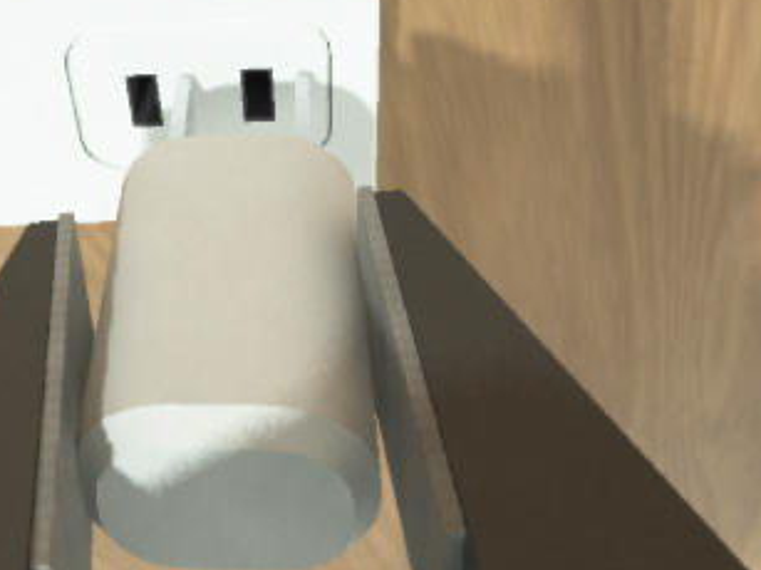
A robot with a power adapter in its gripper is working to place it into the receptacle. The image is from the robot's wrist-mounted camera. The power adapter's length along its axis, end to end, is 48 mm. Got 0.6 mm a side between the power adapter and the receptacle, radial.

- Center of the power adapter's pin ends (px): (243, 98)
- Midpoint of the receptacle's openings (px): (201, 98)
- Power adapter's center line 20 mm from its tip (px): (237, 229)
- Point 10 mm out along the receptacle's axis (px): (201, 167)
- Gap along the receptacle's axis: 1.9 mm
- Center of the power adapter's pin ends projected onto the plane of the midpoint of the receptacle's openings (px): (243, 85)
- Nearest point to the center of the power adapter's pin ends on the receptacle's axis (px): (201, 111)
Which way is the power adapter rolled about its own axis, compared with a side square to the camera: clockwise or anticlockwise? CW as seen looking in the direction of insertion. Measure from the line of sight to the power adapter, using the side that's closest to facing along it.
Anticlockwise
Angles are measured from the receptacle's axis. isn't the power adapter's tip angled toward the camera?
no
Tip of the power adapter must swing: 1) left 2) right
1
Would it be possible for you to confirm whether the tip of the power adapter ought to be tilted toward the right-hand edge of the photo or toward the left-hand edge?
It ought to be tilted toward the left-hand edge.
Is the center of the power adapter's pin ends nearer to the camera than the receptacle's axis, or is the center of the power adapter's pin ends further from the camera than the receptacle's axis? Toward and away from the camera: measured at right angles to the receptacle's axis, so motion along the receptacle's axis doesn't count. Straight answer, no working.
Nearer
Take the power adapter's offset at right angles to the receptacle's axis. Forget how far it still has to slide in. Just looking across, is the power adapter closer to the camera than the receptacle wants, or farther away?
closer
